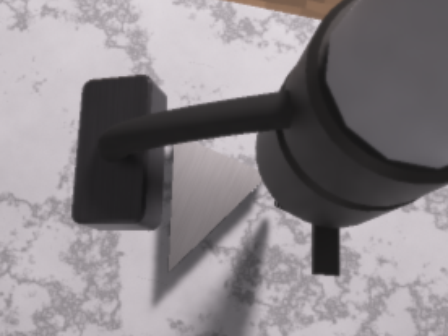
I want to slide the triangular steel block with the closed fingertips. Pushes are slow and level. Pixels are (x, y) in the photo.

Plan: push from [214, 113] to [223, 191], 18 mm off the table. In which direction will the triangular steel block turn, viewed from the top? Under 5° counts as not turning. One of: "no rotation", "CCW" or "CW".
CW

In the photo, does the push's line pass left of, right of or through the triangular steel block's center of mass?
Right of it

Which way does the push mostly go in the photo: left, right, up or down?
down
